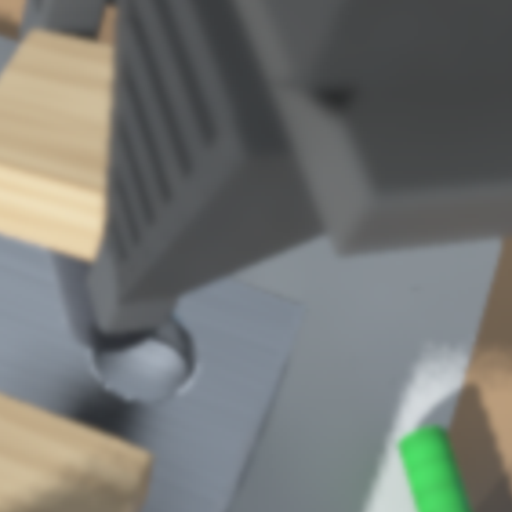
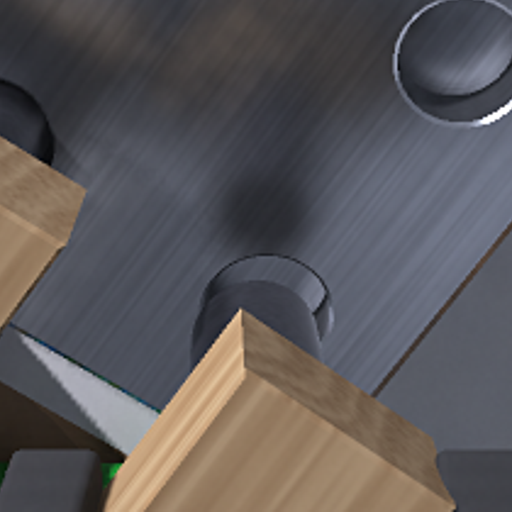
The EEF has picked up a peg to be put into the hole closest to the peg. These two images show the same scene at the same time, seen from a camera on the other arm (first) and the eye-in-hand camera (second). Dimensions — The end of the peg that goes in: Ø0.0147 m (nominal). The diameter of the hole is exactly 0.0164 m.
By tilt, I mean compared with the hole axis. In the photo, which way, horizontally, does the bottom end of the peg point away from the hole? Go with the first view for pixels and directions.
Right

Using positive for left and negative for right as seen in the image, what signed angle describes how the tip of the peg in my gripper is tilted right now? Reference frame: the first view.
-9.3°

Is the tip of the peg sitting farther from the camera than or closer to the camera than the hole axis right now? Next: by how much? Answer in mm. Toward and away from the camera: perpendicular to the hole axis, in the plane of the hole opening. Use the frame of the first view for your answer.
2.7 mm closer

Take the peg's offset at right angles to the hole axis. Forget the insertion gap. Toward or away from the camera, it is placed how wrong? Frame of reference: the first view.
Too much toward the camera

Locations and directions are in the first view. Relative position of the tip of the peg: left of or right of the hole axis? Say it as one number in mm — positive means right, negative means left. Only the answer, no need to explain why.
-5.2

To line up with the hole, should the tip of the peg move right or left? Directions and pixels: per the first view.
right

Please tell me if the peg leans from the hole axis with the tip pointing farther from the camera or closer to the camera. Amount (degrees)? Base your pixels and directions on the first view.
1.2 deg closer

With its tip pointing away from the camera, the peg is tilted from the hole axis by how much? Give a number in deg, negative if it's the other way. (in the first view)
-1.2
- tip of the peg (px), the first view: (114, 309)
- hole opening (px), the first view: (144, 352)
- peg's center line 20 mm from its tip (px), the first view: (97, 222)
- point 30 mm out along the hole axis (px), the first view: (160, 237)
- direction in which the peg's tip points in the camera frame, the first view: [0.17, 0.57, 0.80]
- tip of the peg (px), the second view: (254, 341)
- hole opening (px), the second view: (266, 315)
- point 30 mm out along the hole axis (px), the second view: (257, 468)
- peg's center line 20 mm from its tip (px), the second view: (261, 424)
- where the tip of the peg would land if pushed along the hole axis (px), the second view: (259, 274)
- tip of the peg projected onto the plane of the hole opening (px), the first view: (109, 363)

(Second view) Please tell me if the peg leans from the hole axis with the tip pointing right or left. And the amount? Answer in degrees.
3.6 deg left

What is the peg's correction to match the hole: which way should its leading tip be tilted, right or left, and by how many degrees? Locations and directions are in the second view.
Right, 3.6 degrees
